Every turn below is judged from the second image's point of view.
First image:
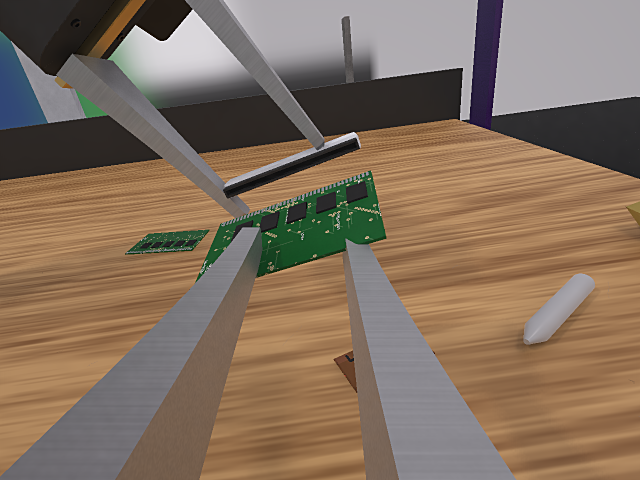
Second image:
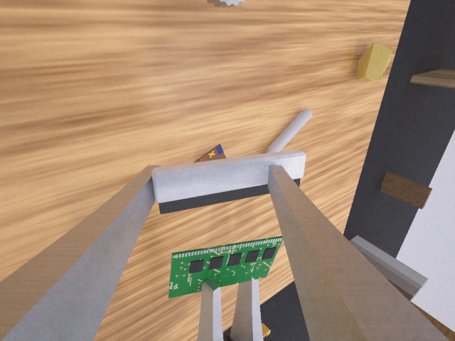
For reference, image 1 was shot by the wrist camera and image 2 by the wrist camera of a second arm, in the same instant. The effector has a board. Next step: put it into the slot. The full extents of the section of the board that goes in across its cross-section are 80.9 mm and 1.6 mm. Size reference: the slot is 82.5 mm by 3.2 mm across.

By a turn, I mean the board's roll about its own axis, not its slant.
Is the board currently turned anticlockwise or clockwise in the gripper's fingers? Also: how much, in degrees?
clockwise, 22 degrees
